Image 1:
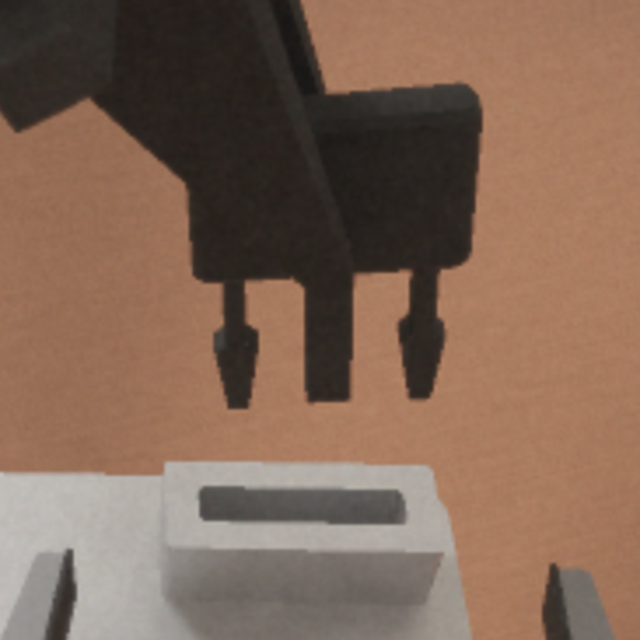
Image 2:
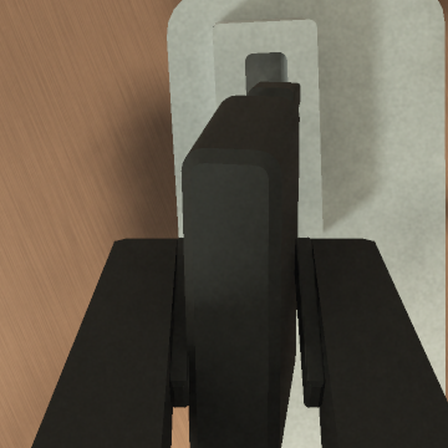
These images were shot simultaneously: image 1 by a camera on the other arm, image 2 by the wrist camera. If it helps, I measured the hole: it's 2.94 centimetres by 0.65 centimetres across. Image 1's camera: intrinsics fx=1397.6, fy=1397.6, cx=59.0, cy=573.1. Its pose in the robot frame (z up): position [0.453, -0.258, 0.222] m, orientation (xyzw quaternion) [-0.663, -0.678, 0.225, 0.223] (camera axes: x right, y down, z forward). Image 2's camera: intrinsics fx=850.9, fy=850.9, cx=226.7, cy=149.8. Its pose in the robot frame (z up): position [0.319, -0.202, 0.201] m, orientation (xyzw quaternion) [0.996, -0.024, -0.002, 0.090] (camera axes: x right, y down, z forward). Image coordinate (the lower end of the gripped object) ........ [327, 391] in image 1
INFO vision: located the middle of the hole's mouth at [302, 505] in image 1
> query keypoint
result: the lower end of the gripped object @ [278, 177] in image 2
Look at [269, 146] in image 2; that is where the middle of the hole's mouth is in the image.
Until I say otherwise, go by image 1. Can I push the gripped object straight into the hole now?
Not yet. Swing the gripped object's back end 10° right and 8° toward the camera, pivoting on its leading end. Turn it 3° counterclockwise, as seen from its back end. Then slide it straight in.
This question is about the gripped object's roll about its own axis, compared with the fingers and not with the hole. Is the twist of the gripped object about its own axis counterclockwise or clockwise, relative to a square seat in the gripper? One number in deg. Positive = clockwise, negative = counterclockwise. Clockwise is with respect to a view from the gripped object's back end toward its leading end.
-1
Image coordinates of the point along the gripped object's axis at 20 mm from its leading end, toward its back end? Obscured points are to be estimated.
[328, 255]
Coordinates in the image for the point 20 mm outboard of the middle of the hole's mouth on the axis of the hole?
[323, 407]
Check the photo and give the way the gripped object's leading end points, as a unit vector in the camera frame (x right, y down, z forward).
[0.12, 0.72, 0.68]
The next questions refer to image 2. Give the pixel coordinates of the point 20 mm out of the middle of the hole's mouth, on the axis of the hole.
[276, 173]
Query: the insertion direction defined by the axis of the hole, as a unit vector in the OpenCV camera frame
[0.00, -0.18, 0.98]
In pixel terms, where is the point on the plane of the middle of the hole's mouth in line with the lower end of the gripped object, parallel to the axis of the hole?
[269, 146]
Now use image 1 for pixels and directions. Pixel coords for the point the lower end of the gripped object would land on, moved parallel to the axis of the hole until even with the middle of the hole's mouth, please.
[302, 505]
